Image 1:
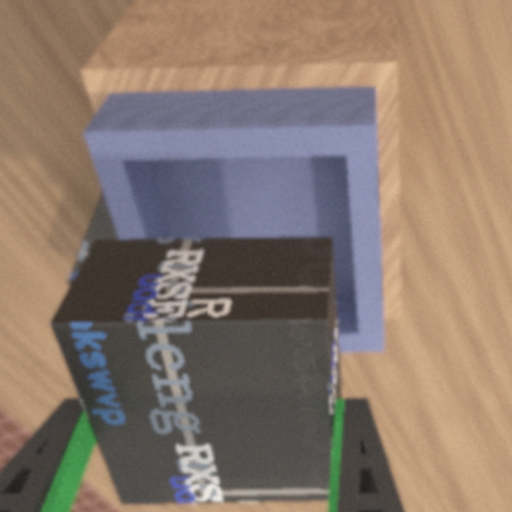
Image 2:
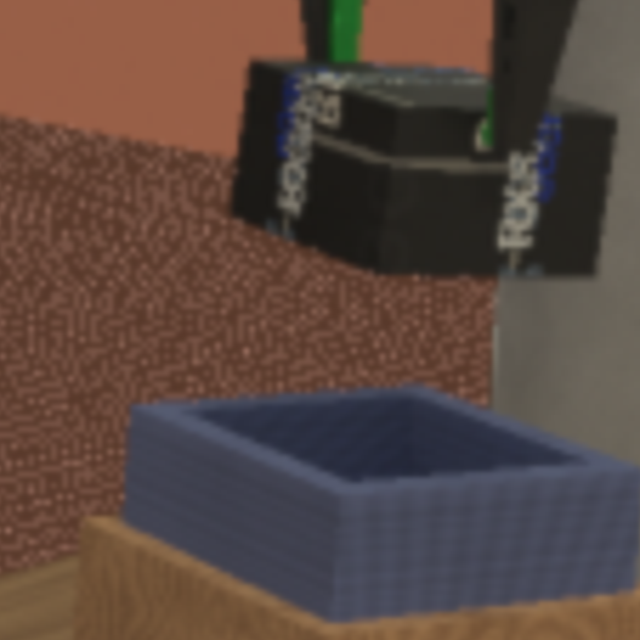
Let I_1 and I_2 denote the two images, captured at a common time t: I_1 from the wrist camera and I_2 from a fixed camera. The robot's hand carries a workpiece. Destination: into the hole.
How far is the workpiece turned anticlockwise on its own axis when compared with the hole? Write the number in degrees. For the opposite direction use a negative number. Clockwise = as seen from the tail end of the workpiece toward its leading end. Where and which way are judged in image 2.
-1.4
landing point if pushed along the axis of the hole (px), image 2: [395, 436]
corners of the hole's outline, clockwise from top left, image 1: [122, 160], [346, 155], [358, 333], [176, 337]
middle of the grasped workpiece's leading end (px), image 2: [409, 248]
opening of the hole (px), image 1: [252, 255]
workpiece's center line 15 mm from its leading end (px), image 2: [421, 155]
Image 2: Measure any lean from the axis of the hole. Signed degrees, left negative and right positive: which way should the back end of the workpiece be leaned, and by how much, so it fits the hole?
-3.1°
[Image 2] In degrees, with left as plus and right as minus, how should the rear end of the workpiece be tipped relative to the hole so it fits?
+3.1°
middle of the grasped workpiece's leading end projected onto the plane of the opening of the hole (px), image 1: [252, 248]
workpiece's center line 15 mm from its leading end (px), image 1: [221, 381]
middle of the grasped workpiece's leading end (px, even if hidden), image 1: [232, 333]
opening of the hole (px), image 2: [383, 436]
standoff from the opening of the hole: 30.5 mm
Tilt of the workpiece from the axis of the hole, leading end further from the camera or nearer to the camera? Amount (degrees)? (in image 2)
0.6 degrees nearer
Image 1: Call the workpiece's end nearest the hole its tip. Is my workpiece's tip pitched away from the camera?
Yes.
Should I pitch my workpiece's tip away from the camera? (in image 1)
No.
